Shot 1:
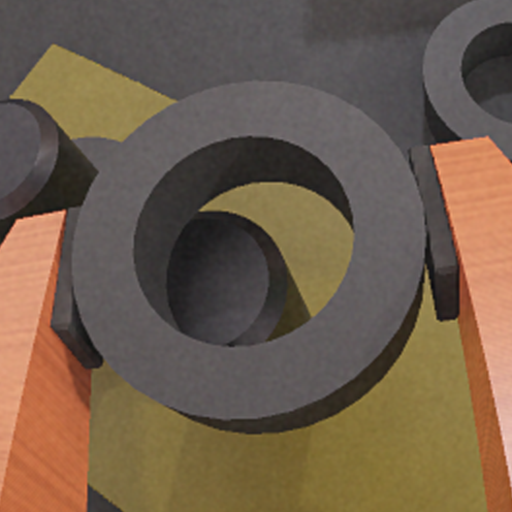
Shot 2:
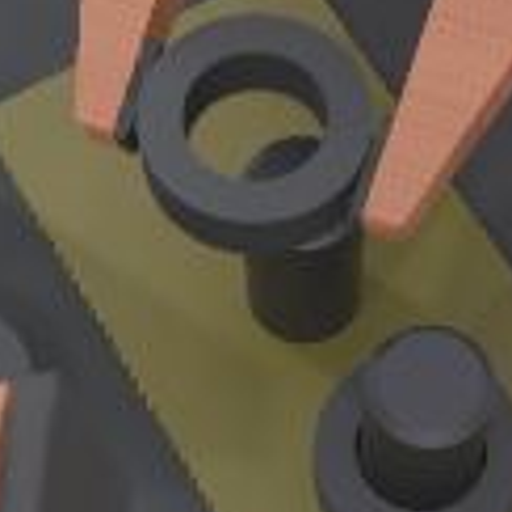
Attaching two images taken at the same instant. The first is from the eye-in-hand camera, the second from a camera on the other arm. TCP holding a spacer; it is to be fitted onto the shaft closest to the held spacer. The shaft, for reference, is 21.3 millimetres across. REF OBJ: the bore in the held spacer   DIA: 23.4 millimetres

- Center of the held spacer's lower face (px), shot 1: (261, 272)
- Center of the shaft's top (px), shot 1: (199, 282)
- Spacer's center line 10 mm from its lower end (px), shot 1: (243, 241)
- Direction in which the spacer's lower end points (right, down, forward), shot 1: [0.27, 0.35, 0.90]
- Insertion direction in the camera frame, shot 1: [0.27, 0.35, 0.90]
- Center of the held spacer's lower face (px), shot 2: (257, 152)
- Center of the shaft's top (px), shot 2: (303, 185)
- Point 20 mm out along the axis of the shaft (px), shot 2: (302, 122)
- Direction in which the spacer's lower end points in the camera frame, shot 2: [-0.02, 0.34, 0.94]
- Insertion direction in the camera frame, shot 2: [-0.02, 0.34, 0.94]
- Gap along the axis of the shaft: 3.6 mm
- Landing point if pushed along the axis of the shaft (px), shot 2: (258, 163)
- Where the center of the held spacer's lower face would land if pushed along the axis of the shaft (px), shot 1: (267, 282)

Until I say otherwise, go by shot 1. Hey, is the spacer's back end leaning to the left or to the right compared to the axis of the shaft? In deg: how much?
0°

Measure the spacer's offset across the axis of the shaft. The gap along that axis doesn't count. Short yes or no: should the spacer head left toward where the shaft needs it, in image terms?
Yes

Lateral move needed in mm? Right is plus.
-8.5 mm

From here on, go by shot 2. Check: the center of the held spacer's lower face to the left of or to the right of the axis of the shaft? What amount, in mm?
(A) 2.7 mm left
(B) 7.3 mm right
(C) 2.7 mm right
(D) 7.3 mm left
D
